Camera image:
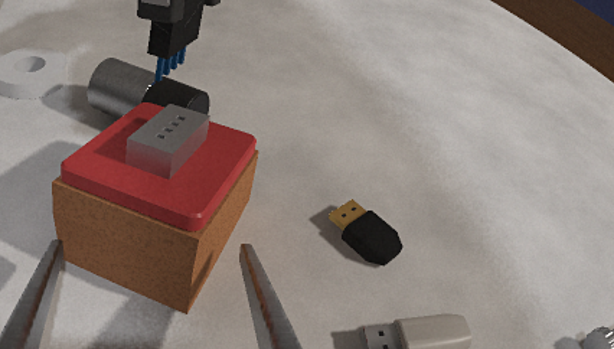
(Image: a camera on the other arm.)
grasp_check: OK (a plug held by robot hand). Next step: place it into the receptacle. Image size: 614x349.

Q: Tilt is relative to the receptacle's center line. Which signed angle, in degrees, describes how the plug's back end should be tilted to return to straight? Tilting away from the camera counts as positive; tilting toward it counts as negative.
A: +3°
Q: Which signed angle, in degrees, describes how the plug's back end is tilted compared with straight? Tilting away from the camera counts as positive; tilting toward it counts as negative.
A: -3°
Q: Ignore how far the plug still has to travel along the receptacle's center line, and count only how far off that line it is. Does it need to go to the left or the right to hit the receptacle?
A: right
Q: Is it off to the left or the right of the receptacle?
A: left
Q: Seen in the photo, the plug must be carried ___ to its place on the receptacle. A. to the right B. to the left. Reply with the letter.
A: A
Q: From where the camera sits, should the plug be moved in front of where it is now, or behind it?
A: behind
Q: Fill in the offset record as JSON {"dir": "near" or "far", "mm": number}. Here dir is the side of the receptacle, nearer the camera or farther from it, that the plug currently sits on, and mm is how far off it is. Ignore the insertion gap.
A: {"dir": "near", "mm": 4.2}
